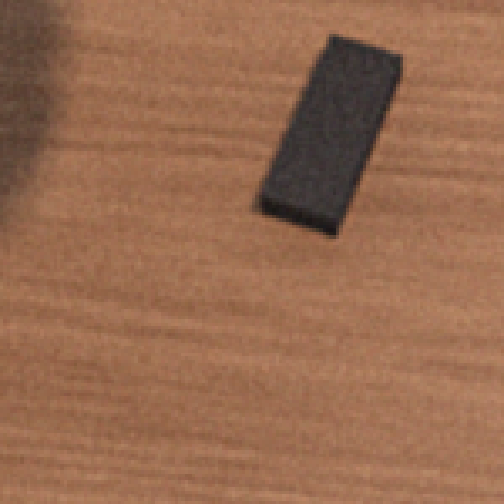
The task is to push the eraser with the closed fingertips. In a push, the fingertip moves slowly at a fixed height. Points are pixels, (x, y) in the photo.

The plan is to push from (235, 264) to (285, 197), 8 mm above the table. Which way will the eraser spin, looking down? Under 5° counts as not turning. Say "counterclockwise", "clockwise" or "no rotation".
no rotation
